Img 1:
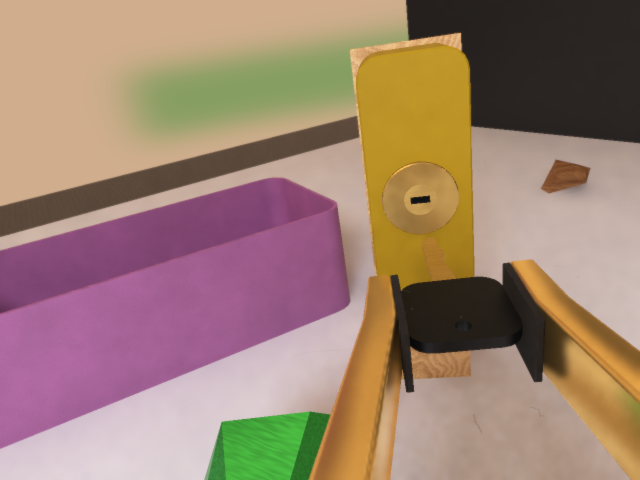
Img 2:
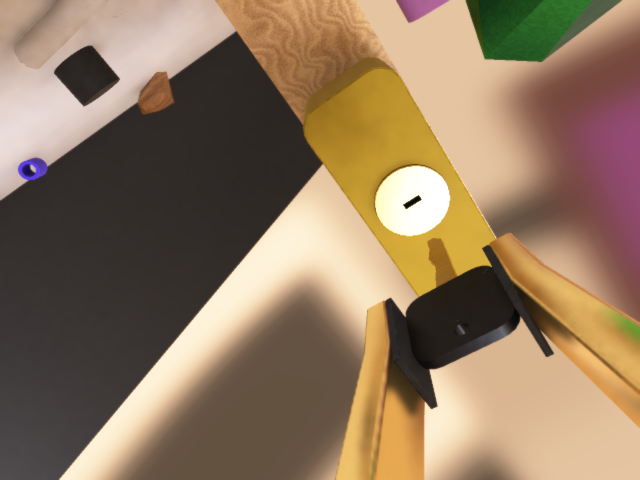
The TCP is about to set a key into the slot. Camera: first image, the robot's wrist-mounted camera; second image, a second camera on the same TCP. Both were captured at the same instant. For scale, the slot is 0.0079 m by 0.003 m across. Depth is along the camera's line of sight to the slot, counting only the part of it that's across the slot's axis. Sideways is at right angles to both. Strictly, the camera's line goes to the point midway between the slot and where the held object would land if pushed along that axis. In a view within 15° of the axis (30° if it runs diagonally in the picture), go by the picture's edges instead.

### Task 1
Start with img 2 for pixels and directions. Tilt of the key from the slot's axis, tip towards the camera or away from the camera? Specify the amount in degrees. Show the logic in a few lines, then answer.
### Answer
If it were straight, the key would be seen about 30° from end-on
It's seen about 28° from end-on
Its rear end leans 30 - 28 = 2° towards the camera, so its tip points away from the camera
Final answer: 2 degrees away
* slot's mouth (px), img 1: (420, 199)
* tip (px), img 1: (430, 240)
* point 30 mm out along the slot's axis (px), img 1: (428, 227)
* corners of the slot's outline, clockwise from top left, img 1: (410, 197), (429, 195), (430, 202), (410, 204)
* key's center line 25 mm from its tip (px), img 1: (444, 277)
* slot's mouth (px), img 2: (412, 202)
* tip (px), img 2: (431, 242)
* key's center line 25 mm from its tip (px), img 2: (445, 279)
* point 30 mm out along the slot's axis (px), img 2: (427, 233)
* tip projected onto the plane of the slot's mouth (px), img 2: (411, 200)
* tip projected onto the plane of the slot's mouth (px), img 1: (420, 202)

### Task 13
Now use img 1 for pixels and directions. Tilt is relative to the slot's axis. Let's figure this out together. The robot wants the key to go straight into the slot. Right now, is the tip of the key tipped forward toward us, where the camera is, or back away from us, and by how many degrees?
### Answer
Forward toward us, 3 degrees.
